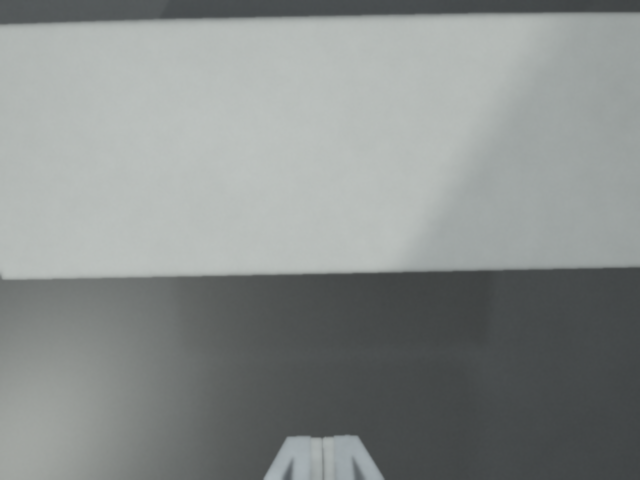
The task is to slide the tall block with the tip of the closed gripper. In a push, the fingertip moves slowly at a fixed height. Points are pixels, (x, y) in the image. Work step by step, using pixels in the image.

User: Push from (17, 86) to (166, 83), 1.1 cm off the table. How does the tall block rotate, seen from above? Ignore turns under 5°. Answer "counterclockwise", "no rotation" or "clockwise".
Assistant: Center of mass: (323, 100)
The line of the push goes through the center of mass.
That leaves almost no lever to turn it.
Answer: no rotation
